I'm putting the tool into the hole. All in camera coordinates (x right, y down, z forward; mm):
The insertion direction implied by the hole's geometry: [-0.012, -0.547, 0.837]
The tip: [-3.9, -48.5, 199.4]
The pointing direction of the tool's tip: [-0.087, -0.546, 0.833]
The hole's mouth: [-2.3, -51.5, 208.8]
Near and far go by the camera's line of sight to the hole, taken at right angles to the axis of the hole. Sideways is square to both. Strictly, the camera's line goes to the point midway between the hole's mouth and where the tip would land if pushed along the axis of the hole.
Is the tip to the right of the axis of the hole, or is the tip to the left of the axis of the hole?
Left
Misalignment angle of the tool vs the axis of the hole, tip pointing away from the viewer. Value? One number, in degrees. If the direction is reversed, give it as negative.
0.0
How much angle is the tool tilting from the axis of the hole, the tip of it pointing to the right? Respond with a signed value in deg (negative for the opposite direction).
-4.3
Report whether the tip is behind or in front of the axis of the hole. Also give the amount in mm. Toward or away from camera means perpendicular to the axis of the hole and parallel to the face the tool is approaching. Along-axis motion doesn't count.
In front, 2.6 mm
